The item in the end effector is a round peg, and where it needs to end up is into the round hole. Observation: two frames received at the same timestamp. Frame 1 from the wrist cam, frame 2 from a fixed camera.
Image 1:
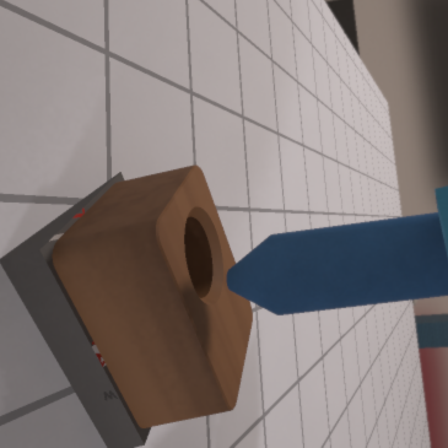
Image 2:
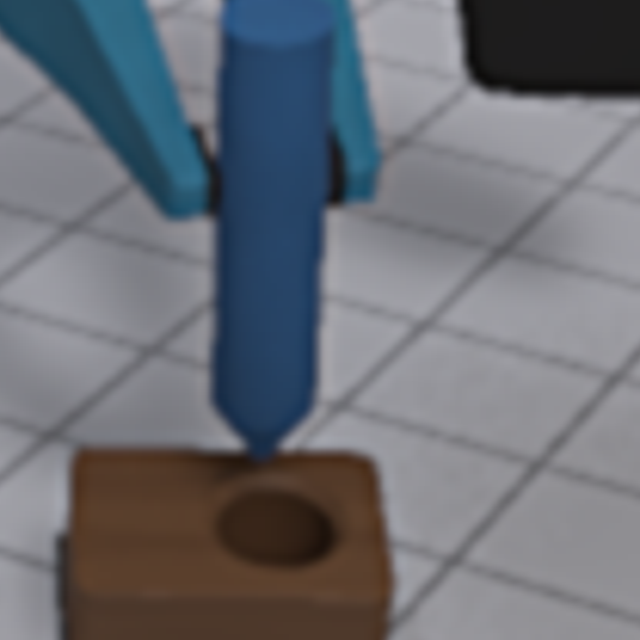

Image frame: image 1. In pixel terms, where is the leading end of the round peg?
[230, 279]

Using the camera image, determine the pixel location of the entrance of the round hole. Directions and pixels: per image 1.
[205, 254]

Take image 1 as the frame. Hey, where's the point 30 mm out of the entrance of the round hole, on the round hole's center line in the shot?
[335, 226]

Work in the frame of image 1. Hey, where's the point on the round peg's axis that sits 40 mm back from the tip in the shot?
[421, 255]

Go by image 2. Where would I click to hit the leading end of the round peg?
[261, 449]

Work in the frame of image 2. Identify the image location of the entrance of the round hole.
[276, 519]

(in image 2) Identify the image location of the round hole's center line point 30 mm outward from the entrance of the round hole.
[294, 369]

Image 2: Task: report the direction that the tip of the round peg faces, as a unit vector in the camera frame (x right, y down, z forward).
[0.03, 0.81, 0.58]

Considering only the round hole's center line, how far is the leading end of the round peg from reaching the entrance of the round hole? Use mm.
6.7 mm

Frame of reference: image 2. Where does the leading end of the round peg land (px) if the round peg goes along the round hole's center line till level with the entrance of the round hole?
[258, 482]

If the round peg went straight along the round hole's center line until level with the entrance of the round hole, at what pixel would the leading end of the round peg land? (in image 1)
[199, 286]

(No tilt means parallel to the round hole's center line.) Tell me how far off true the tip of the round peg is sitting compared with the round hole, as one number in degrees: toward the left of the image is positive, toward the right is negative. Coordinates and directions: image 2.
-4°

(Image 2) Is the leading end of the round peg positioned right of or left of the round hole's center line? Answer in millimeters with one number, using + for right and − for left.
-3.5

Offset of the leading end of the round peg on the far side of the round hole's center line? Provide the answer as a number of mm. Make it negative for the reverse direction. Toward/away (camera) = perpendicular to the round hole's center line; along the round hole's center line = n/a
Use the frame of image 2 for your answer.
8.1

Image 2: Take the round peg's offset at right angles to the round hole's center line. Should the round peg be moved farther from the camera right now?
No

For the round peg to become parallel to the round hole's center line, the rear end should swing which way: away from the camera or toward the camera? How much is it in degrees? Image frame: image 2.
Toward, 3 degrees

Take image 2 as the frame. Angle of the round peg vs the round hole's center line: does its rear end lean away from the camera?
Yes

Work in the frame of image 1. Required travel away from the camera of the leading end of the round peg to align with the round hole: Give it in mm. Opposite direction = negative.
6.1

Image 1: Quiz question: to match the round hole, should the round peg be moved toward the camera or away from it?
Away from it
